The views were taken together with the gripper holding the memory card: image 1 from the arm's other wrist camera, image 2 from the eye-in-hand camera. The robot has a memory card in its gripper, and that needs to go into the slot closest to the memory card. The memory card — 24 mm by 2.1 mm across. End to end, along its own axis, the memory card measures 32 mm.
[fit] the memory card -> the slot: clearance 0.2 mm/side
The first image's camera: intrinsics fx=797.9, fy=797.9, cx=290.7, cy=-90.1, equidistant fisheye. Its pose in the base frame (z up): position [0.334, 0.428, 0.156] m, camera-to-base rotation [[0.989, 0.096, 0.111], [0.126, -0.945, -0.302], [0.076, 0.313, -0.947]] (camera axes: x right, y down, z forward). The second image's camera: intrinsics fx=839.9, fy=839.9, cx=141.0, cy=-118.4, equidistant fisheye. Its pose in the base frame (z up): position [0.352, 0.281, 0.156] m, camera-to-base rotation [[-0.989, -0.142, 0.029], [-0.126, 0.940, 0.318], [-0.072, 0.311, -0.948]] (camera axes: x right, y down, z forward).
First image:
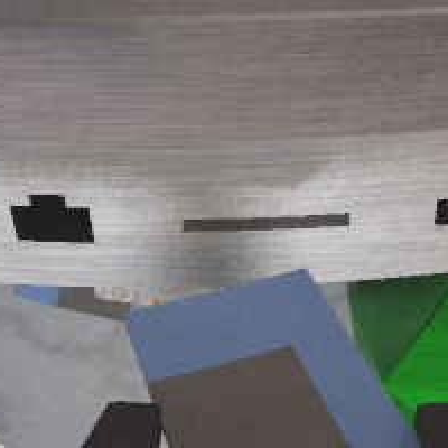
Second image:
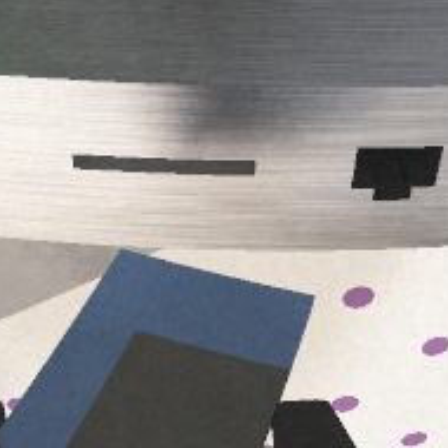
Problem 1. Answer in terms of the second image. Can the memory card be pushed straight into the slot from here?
No. Swing the memory card's rear end 17.9 degrees to the right, pivoting on its leading end. Shift the memory card 7 mm to the left and 3 mm nearer to the camera. Then push it straight in.
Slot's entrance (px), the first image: x=266, y=223
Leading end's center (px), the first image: x=216, y=295
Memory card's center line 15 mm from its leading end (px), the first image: x=258, y=380
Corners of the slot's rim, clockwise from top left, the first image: x=181, y=219, x=349, y=213, x=349, y=226, x=182, y=232
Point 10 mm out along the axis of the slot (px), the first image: x=269, y=270
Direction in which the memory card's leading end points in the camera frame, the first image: [-0.38, -0.29, 0.88]
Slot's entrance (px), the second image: x=163, y=165
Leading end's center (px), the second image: x=215, y=277
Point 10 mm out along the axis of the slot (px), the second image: x=159, y=214
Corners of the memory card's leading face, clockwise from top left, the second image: x=121, y=247, x=315, y=294, x=313, y=306, x=121, y=259
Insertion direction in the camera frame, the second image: [0.07, -0.31, 0.95]
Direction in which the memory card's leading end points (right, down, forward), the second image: [0.37, -0.29, 0.88]
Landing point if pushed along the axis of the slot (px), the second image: x=215, y=186
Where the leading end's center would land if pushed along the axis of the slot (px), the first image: x=216, y=208
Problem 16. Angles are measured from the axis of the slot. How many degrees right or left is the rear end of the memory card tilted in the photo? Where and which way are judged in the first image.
17.9° right.
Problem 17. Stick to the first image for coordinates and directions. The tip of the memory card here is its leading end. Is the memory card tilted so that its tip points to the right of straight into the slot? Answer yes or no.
no
